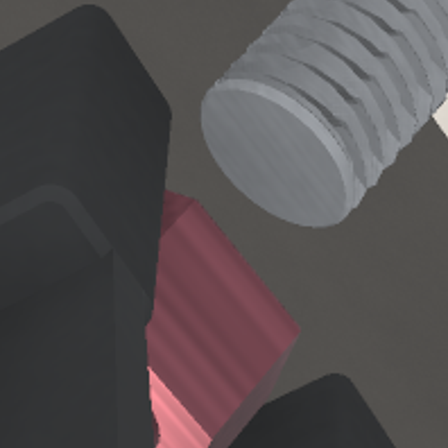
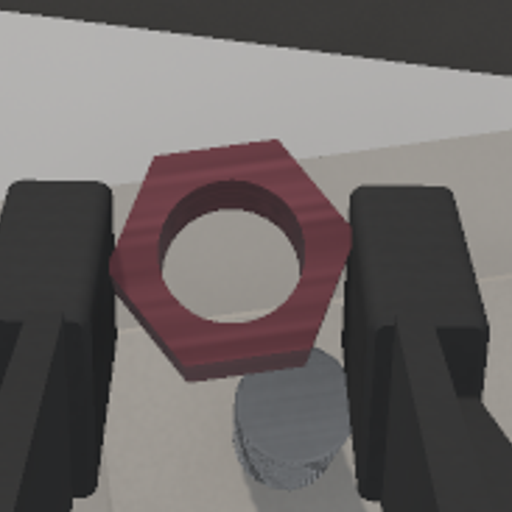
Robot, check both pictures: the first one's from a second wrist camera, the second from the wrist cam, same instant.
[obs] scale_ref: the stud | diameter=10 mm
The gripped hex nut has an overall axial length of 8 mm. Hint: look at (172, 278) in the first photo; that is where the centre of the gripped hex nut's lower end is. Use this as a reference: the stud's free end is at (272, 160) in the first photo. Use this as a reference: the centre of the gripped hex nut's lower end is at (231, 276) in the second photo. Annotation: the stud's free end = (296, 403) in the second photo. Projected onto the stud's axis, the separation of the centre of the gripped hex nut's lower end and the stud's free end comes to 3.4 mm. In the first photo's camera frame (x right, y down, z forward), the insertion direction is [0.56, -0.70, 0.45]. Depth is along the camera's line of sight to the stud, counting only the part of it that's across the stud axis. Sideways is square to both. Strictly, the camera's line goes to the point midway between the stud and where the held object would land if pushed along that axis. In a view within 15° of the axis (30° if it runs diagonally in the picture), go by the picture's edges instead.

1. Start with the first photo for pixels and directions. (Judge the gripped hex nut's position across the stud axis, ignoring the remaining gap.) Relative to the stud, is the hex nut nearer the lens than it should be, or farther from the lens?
Farther
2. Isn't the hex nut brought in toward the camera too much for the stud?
No
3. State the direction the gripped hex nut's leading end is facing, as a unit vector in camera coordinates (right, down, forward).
[0.56, -0.70, 0.45]
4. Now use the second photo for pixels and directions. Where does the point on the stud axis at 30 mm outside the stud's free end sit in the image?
(318, 337)
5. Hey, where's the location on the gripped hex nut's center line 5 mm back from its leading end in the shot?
(231, 261)
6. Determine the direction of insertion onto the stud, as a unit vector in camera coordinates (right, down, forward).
[-0.01, 0.19, 0.98]
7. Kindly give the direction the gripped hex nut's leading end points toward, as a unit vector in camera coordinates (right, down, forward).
[-0.01, 0.19, 0.98]
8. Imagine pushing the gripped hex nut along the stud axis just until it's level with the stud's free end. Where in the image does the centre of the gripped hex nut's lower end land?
(231, 285)
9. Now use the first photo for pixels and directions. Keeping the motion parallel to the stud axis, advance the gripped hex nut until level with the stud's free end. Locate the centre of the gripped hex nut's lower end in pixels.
(208, 238)
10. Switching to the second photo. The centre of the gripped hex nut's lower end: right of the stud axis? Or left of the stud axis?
left
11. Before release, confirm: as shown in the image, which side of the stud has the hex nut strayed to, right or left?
Left
